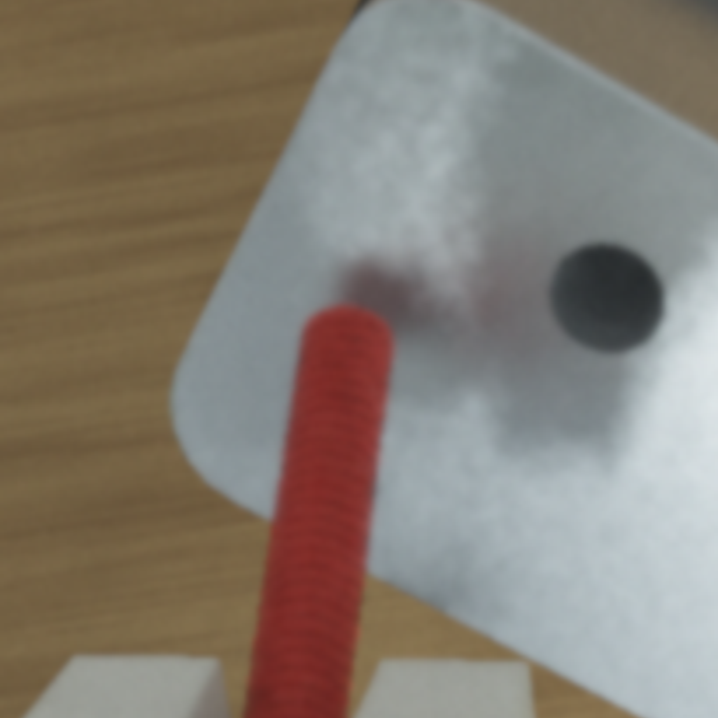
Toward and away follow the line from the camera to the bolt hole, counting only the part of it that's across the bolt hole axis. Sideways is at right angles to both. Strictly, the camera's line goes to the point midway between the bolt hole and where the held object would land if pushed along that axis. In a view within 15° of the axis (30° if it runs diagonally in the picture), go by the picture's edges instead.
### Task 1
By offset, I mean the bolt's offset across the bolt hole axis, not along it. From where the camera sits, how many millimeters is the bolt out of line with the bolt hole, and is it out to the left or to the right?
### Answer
11 mm, to the left
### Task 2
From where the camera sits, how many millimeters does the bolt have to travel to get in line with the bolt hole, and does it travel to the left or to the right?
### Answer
11 mm, to the right
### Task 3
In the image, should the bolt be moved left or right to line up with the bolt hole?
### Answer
Right
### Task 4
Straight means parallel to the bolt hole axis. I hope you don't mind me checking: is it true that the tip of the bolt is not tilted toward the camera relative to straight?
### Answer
No
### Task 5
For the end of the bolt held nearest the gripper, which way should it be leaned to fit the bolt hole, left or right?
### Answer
left
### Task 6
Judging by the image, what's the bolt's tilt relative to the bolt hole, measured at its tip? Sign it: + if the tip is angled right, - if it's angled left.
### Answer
-15°
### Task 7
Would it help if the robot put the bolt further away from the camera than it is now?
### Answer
No
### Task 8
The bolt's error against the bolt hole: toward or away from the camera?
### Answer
Away
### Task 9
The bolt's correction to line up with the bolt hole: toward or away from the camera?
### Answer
Toward
